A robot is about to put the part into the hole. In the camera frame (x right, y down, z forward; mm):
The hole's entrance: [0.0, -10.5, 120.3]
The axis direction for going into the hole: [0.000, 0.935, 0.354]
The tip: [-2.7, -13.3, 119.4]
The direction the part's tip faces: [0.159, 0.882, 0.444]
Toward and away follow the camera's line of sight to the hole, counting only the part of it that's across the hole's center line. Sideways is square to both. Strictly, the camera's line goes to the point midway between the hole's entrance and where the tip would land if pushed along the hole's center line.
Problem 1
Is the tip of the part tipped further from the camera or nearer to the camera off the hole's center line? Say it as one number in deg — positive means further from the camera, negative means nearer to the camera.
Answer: 6
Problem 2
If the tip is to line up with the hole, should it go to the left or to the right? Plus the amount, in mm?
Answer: 2.7 mm right
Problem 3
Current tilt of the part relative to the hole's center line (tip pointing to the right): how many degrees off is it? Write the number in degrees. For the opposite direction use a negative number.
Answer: 9
